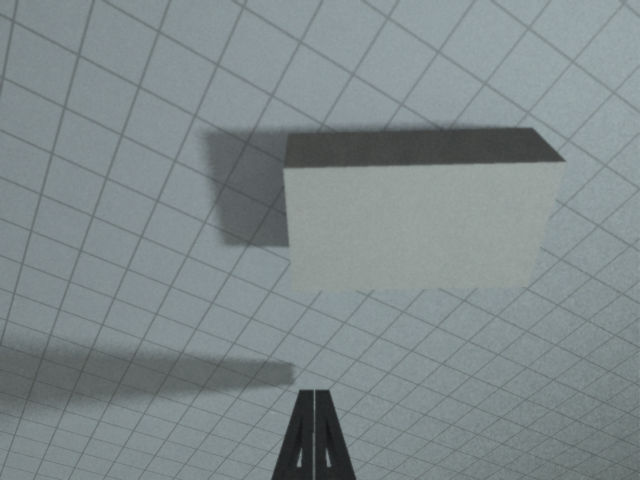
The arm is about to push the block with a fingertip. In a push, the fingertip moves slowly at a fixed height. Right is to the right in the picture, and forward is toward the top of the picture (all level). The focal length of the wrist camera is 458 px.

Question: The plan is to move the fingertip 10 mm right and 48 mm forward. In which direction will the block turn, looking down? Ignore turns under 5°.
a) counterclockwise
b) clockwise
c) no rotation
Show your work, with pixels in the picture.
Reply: The push goes from (314, 400) to (370, 237).
In the picture, it goes mostly up.
The center of mass is at (409, 211). Projected to the push's height, it's at (411, 215).
The push's line passes left of the center of mass.
Pushing up, left of the center of mass, turns it clockwise.
Answer: b
